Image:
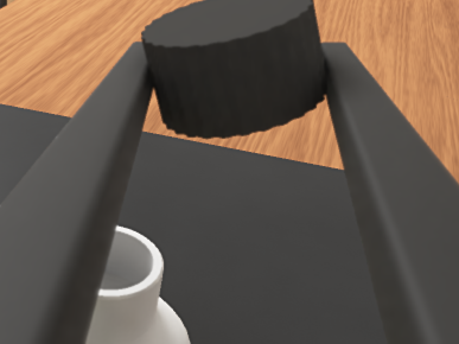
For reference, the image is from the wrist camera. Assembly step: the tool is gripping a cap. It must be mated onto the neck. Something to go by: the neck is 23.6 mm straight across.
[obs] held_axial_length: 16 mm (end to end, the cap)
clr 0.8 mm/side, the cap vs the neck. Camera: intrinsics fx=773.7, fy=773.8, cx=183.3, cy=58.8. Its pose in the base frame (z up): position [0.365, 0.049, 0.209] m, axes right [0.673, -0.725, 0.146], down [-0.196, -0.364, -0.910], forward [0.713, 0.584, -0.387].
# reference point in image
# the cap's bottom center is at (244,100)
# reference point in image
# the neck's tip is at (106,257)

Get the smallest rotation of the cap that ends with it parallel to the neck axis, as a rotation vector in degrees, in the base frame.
[19, 11, 0]
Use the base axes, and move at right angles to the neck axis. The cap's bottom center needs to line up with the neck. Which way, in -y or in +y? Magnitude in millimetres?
+y, 17.8 mm
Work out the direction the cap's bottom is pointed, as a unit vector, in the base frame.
[0.18, -0.32, -0.93]
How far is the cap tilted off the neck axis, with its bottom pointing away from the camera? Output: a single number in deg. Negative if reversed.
-3
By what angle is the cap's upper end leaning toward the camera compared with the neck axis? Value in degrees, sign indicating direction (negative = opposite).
-3
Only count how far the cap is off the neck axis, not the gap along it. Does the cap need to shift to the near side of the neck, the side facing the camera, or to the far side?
far
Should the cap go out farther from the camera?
Yes
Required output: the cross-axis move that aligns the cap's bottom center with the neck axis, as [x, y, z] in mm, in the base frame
[-11.3, 17.8, 0.0]
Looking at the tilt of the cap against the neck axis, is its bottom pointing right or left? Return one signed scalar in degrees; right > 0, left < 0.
21
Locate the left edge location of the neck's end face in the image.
(51,248)
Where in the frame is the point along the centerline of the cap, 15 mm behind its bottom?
(227,21)
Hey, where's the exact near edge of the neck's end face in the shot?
(96,294)
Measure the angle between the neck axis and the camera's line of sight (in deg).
52°
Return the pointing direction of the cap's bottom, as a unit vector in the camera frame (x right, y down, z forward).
[0.22, 0.93, 0.30]
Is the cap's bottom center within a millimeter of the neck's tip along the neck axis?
No
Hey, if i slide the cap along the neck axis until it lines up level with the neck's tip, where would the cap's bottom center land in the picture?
(208,282)
